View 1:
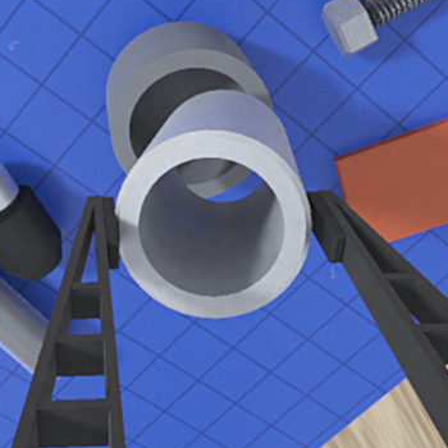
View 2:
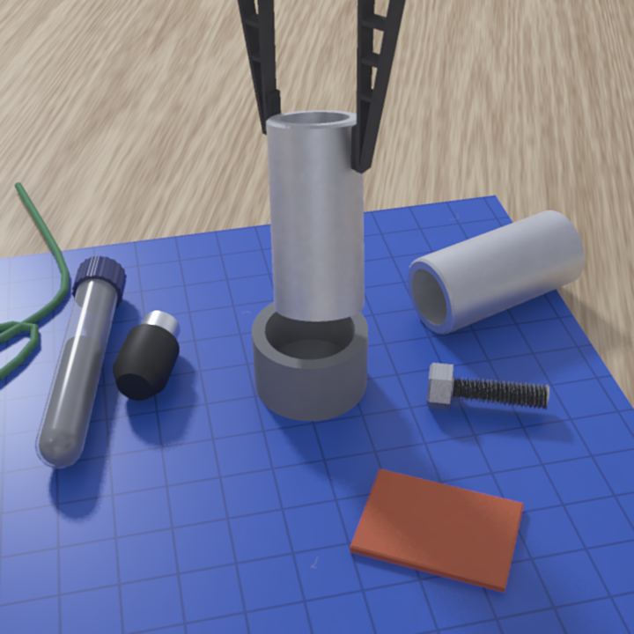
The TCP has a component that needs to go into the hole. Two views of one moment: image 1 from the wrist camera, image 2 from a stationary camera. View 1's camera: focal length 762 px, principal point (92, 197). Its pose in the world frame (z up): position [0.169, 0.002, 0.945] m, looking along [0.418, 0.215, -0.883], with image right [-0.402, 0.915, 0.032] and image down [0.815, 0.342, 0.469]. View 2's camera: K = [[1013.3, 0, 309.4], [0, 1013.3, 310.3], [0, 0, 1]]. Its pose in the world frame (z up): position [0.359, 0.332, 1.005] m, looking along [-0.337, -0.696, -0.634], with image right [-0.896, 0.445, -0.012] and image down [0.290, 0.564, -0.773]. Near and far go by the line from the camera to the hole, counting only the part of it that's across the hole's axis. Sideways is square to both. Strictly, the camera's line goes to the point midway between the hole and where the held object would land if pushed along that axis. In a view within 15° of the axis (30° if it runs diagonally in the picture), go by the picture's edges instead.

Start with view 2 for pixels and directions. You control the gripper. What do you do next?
Tilt the component's back end 19° nearer to the camera, pivoting on its tip. Shift the component 4 mm to the left and 4 mm further from the camera. Then push it straight in.
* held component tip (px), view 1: (222, 155)
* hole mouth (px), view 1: (192, 128)
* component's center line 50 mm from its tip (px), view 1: (214, 201)
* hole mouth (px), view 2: (309, 329)
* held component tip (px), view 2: (319, 305)
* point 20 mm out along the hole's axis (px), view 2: (309, 288)
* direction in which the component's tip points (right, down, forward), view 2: [0.03, 0.94, 0.34]
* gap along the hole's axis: 15 mm
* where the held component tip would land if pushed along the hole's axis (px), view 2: (319, 336)
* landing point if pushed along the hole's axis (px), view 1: (212, 131)
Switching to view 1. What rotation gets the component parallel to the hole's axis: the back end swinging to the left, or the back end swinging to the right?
right
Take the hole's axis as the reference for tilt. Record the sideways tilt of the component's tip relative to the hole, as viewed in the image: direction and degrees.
Right, 6°
